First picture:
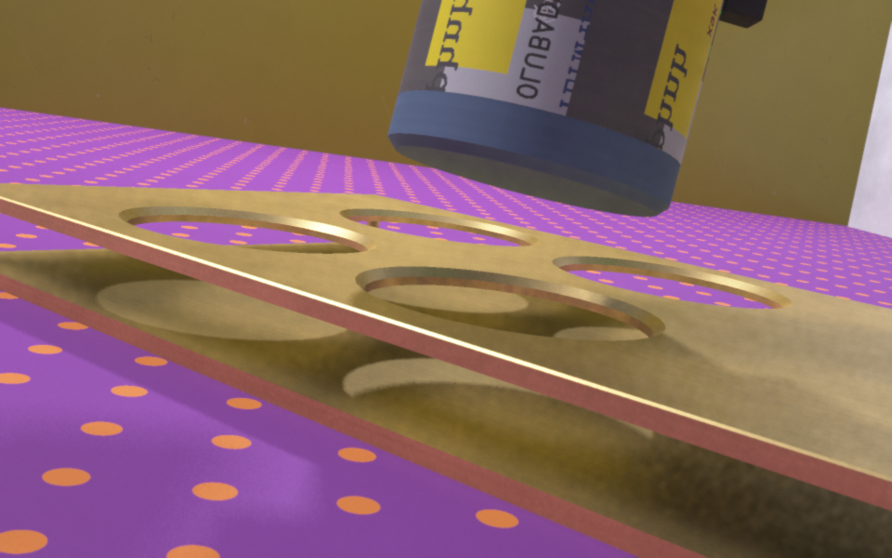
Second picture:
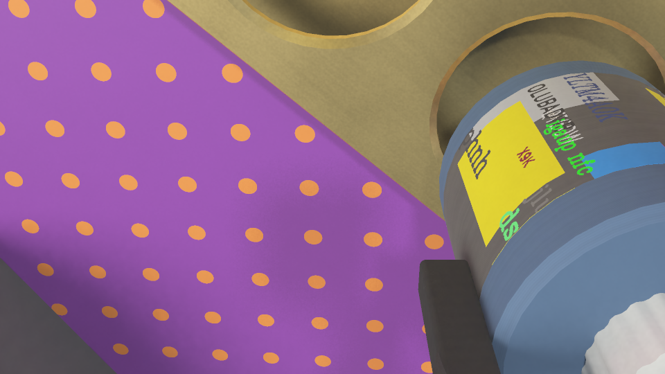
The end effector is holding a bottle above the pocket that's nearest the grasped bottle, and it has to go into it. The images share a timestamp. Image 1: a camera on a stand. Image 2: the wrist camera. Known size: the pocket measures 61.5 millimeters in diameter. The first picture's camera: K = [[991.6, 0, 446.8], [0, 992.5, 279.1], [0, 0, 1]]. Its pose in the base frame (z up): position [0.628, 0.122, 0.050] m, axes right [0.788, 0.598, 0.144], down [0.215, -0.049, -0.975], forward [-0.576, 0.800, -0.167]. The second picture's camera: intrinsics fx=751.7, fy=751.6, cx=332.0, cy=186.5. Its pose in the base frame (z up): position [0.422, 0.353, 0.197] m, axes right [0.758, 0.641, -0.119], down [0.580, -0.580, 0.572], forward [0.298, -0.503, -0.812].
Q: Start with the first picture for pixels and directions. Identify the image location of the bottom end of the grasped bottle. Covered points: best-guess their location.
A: (524, 183)
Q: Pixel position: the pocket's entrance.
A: (509, 298)
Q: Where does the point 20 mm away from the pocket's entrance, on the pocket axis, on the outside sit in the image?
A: (524, 205)
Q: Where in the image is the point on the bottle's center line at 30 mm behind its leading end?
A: (561, 42)
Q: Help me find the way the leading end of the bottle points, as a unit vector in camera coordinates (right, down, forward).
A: [-0.25, 0.97, 0.02]
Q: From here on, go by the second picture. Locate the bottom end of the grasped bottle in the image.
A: (559, 174)
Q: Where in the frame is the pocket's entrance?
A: (549, 126)
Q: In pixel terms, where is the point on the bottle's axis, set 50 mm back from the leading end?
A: (630, 292)
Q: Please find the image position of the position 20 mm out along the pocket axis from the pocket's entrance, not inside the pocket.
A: (559, 166)
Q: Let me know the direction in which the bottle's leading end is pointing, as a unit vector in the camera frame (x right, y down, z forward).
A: [0.00, -0.46, 0.89]
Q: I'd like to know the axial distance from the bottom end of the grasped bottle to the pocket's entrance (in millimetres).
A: 25 mm
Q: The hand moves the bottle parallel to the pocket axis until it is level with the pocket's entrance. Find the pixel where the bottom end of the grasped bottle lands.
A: (547, 124)
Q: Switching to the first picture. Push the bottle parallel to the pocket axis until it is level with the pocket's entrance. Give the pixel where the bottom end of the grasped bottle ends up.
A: (506, 298)
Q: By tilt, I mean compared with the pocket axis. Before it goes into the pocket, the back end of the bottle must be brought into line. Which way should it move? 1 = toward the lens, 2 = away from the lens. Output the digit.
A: 1
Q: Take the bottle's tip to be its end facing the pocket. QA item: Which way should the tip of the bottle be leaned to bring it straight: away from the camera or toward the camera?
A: The tip should be leaned 9° away from the camera.
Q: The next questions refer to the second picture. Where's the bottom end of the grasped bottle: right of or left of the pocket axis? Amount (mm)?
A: 0 mm
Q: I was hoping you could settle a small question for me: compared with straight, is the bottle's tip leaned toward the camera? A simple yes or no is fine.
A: No
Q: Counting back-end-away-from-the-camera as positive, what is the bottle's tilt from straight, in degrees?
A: -5 degrees
